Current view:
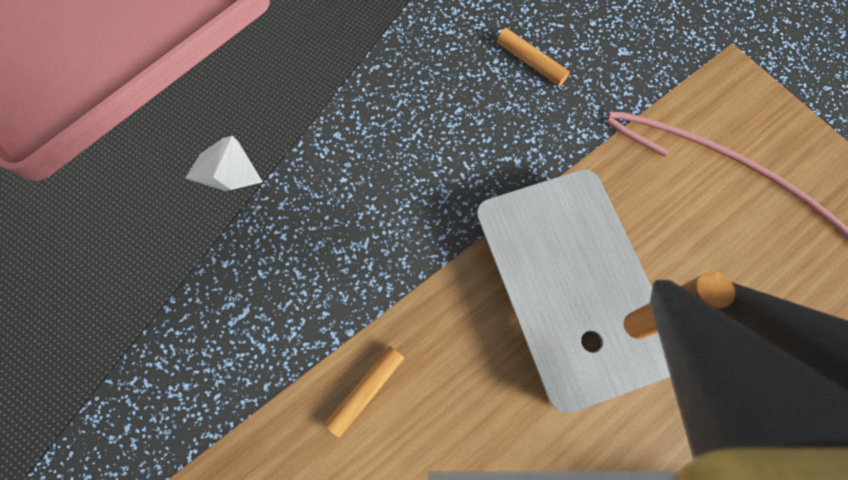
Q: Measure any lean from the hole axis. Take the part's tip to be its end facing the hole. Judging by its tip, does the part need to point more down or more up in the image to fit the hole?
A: up
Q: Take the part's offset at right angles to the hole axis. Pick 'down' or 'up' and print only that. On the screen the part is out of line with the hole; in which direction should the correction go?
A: down
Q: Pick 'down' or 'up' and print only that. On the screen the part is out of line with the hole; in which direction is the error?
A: up
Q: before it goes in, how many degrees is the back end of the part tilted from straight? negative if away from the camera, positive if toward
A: -2°
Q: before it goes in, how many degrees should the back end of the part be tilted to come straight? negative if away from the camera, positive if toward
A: +2°
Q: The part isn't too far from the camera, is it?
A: No, it isn't.
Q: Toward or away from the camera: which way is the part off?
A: Toward the camera
